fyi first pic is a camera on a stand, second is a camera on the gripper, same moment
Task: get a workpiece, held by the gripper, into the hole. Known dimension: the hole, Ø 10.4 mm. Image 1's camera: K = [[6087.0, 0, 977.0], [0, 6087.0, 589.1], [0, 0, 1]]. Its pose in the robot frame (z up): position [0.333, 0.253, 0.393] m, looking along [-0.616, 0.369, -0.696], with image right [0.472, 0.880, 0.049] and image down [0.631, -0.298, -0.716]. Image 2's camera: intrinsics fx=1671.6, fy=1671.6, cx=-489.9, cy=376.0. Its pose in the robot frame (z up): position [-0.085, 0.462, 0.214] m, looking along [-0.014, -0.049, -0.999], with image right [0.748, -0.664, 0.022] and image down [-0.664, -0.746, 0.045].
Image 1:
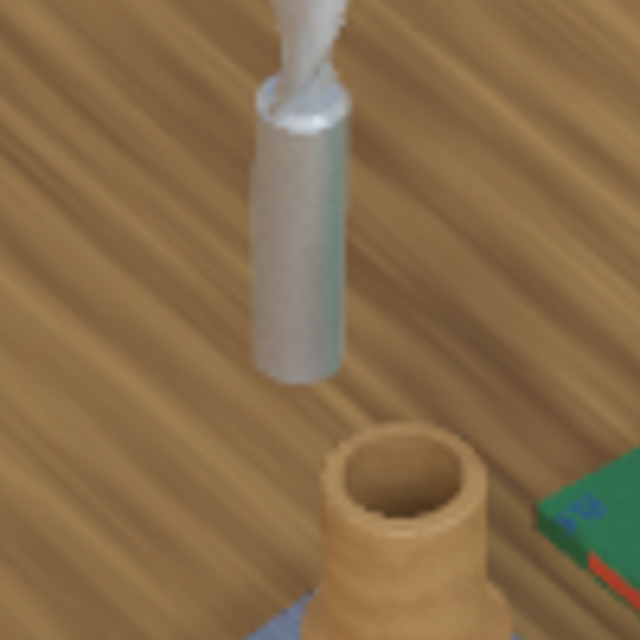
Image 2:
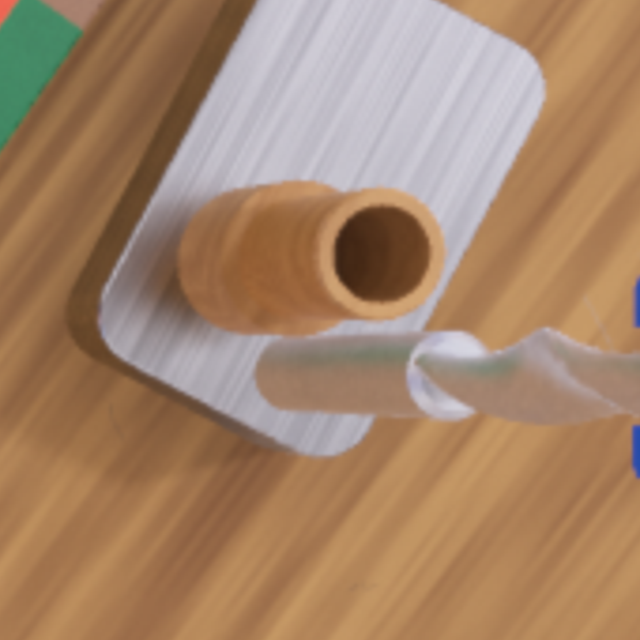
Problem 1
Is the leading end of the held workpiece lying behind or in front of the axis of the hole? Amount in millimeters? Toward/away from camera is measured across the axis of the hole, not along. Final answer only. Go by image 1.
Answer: Behind, 13.6 mm
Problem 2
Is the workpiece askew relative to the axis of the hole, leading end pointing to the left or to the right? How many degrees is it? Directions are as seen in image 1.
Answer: Left, 2.2 degrees
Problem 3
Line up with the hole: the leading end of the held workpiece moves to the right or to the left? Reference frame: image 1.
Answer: Right
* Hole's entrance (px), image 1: (403, 475)
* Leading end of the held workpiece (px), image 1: (298, 360)
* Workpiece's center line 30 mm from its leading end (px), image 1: (302, 91)
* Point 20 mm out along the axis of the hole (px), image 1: (399, 297)
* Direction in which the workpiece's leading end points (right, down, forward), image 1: [-0.09, 0.71, 0.70]
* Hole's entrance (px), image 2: (381, 254)
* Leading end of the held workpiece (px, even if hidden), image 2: (287, 374)
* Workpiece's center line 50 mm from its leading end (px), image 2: (616, 376)
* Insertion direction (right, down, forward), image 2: [-0.02, -0.05, 1.00]
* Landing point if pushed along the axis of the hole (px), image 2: (282, 373)
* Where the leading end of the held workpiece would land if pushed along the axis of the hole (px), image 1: (298, 369)
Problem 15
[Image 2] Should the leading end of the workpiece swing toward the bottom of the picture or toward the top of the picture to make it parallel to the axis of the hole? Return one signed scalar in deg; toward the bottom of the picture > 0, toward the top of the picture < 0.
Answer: -2.3
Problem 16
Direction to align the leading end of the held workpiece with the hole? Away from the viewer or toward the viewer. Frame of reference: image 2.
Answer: Away
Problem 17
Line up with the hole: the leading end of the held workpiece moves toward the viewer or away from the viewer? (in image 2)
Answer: Away
